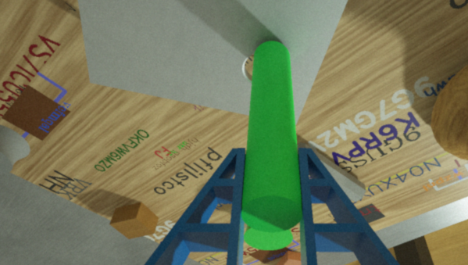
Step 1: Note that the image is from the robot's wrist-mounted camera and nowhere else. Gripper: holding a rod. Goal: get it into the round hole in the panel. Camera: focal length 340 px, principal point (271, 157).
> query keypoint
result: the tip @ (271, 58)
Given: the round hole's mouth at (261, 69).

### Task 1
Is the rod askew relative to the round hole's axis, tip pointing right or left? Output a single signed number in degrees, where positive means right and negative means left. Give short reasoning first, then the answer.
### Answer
Tip at (271, 58)
50 mm back along its center line: (271, 135)
If it were straight, that would be at (271, 139)
The difference has a component of 0.5 px right
At about 3.12 px/mm, that's 0.5 / 3.12 = 0.2 mm
Its tail end leans asin(0.2 / 50) = 0° that way
Answer: 0
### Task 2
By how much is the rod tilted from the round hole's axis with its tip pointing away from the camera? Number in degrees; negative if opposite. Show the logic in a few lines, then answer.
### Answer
Tip at (271, 58)
50 mm back along its center line: (271, 135)
If it were straight, that would be at (271, 139)
The difference has a component of 4.5 px closer to the camera
At about 2.29 px/mm, that's 4.5 / 2.29 = 2.0 mm
Its tail end leans asin(2.0 / 50) = 2° that way, so its tip points farther from the camera
Answer: 2
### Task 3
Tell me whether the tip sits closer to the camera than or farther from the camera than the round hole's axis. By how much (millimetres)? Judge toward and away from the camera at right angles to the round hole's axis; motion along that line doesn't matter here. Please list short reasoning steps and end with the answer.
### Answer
Tip at (271, 58), round hole at (261, 69)
Gap along the axis ≈ 1.6 mm
Pushed straight in, it lands at (271, 56)
Its miss has a component of 13.9 px closer to the camera
Scale that way ≈ 2.05 px/mm
Offset = 13.9 / 2.05 = 6.8 mm
Answer: 6.8 mm closer
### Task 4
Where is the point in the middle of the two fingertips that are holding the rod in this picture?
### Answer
(271, 154)
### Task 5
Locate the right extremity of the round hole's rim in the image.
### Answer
(280, 70)
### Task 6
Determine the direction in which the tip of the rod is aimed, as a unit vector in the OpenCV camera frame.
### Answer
[0.00, -0.70, 0.72]
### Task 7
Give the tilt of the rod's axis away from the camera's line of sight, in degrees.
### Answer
28
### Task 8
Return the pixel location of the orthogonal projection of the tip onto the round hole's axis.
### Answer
(261, 71)
